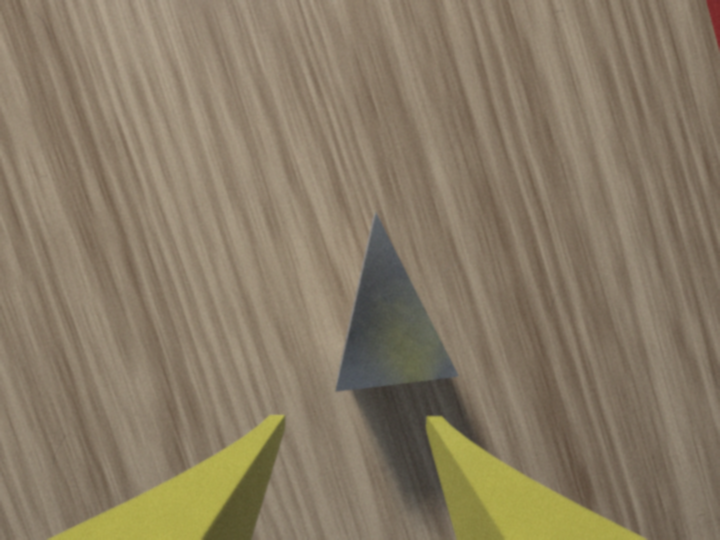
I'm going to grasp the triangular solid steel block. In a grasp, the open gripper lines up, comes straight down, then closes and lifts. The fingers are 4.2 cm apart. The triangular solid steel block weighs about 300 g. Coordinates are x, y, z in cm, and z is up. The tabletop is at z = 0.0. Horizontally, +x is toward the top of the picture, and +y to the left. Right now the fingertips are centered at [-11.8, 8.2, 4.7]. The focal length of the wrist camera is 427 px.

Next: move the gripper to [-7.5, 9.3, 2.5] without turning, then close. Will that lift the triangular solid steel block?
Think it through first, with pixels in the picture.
Open fingertips: [264, 273] and [386, 274]
Their height above the table: 2.5 cm
Way in: a finger hits the triangular solid steel block at [398, 281].
Answer: No.

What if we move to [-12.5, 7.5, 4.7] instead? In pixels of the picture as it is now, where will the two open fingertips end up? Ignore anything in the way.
[310, 445] and [450, 447]
